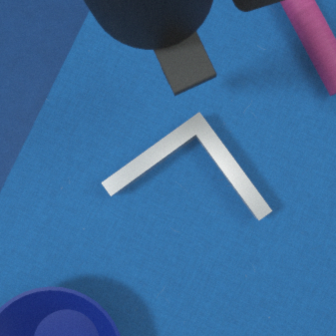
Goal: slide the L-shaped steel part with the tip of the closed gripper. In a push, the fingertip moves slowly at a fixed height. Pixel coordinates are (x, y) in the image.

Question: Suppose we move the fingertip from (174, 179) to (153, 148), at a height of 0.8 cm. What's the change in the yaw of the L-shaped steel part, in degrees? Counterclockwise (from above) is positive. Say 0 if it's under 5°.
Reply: -13
